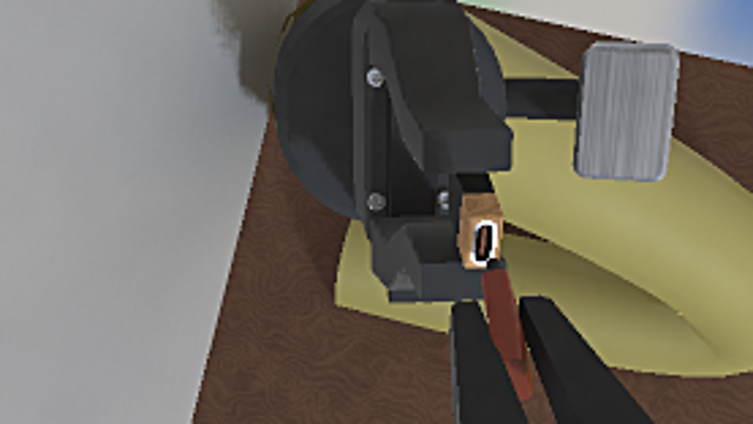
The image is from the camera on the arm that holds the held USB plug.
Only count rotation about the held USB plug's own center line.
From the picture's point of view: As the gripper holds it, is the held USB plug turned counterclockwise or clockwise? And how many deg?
counterclockwise, 18.8°
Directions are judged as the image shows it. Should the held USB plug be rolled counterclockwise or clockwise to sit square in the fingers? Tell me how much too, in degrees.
clockwise, 18.8°
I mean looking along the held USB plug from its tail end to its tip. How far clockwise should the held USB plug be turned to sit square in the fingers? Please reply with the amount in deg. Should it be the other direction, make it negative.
+18.8
